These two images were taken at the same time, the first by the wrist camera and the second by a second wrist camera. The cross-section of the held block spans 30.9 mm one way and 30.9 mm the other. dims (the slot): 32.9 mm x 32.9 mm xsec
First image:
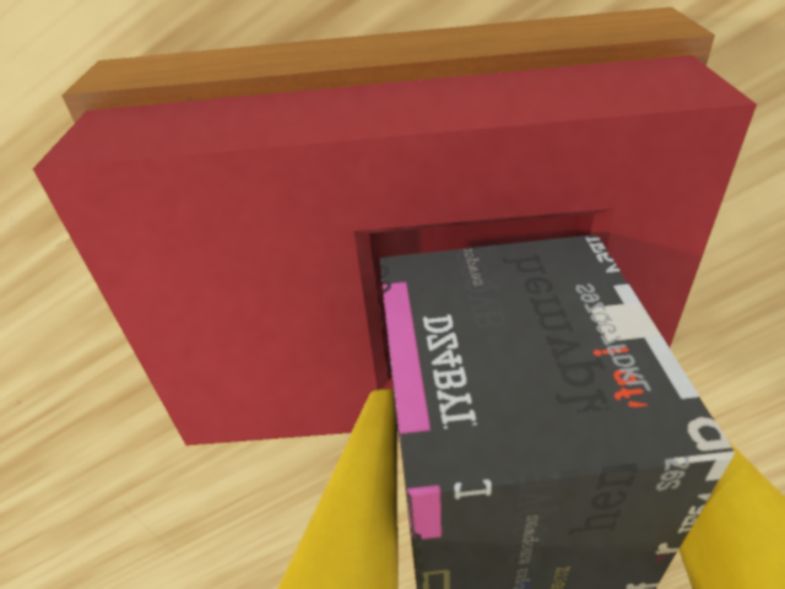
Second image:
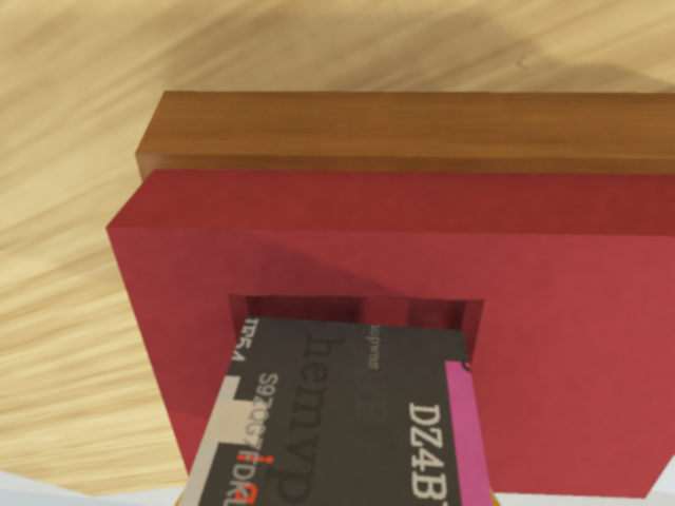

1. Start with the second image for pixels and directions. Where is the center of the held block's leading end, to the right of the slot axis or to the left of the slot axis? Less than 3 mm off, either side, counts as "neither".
neither

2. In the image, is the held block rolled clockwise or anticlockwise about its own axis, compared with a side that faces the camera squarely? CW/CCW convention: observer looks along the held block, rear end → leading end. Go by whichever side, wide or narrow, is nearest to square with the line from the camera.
Anticlockwise

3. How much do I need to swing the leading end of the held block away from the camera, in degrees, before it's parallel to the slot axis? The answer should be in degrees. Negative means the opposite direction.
0

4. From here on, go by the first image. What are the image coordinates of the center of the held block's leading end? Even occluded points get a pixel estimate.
[483, 323]

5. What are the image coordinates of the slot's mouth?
[480, 314]

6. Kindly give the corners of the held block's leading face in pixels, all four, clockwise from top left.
[383, 258], [592, 235], [564, 374], [396, 393]

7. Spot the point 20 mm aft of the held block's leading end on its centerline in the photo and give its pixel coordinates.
[515, 426]

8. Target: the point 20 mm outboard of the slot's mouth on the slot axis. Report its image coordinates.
[503, 415]

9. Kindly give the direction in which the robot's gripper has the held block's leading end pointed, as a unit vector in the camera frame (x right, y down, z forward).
[-0.09, -0.65, 0.76]

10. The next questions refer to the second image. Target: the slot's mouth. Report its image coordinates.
[353, 382]

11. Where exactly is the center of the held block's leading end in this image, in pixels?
[351, 391]

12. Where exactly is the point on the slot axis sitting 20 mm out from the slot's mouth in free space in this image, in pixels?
[351, 502]

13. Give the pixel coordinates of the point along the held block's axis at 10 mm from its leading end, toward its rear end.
[347, 447]

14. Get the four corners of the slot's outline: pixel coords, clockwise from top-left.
[242, 304], [468, 309], [442, 444], [264, 438]

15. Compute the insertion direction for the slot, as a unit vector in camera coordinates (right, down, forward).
[0.04, -0.57, 0.82]

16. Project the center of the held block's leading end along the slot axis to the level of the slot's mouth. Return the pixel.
[352, 382]

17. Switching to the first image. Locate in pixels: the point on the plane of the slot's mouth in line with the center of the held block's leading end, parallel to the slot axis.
[482, 314]

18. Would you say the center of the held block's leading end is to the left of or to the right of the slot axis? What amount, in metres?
0.000 m
